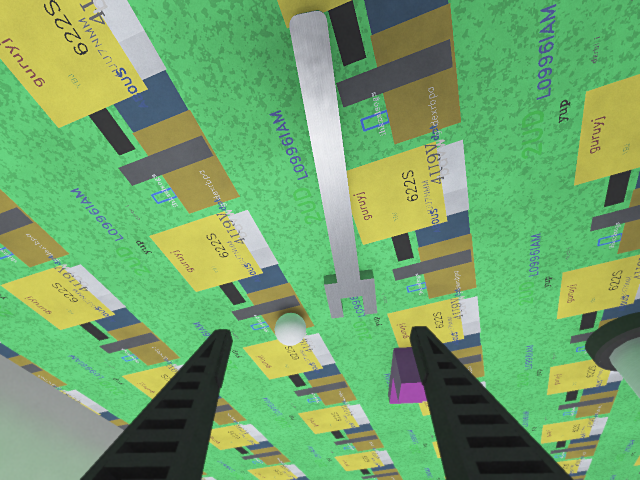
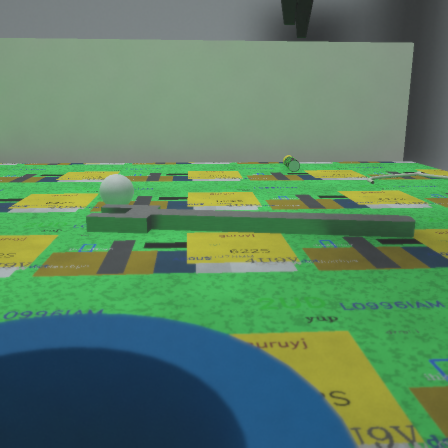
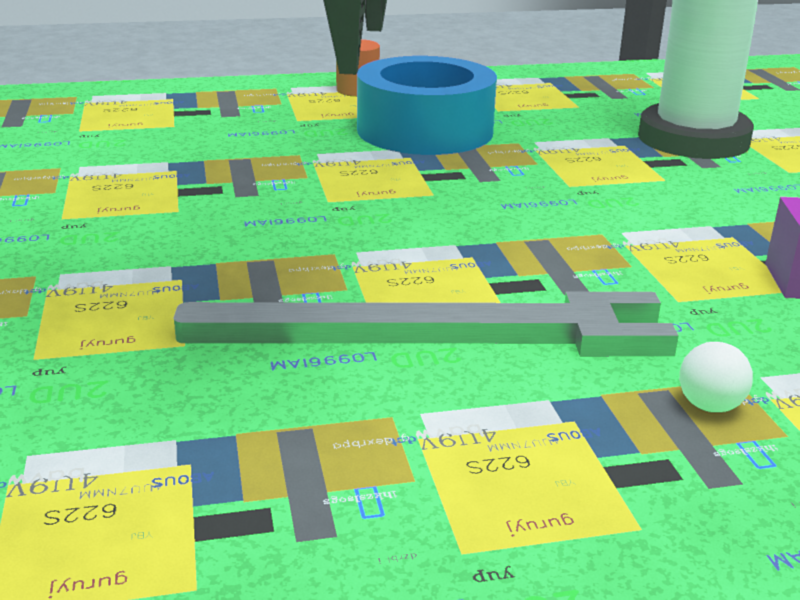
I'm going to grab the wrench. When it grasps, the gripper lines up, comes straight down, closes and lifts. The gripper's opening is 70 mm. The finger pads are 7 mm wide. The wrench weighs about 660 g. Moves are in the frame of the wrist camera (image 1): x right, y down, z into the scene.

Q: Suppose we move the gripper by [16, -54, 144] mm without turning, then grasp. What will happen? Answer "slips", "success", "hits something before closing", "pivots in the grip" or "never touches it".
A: success

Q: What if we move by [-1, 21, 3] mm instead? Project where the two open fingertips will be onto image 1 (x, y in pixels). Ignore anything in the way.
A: [230, 385] and [405, 382]

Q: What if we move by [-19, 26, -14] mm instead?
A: [168, 421] and [368, 418]
